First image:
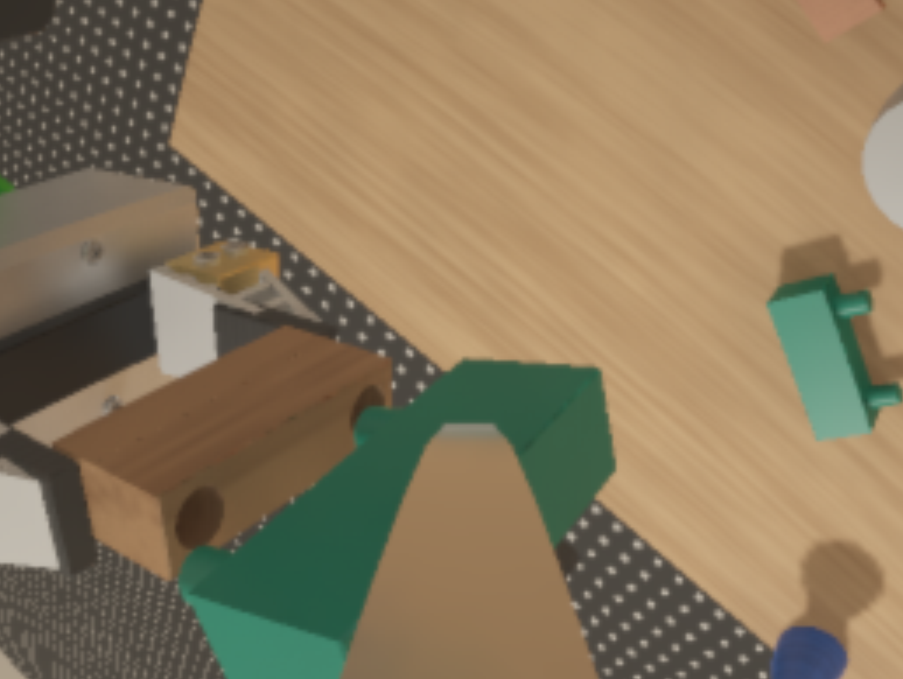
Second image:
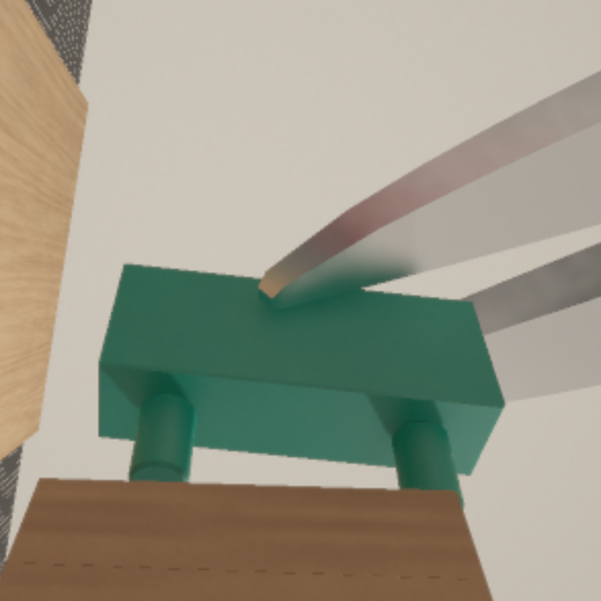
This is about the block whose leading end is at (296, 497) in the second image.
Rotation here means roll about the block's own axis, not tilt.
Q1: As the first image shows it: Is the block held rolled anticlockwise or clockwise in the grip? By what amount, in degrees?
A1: 6° anticlockwise
